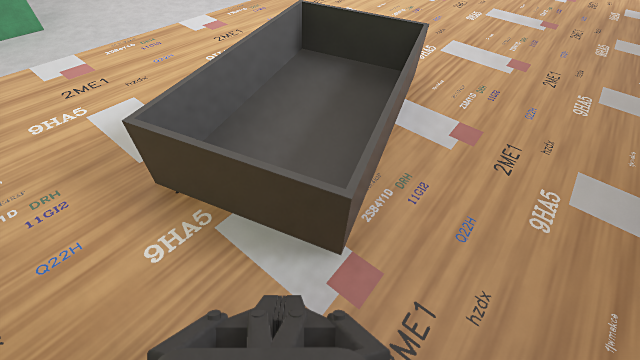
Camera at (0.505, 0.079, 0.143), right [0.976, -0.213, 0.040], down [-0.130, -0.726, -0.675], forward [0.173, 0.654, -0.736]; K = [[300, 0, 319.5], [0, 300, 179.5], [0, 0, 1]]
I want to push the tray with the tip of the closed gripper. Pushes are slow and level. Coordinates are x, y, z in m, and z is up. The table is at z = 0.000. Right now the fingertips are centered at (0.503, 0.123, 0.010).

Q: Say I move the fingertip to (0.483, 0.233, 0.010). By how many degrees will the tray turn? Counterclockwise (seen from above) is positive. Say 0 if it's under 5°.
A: -16

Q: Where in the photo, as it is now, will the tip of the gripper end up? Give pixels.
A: (227, 150)

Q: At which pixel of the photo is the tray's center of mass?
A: (314, 100)

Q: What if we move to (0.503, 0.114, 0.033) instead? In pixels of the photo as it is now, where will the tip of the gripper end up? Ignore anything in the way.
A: (282, 322)
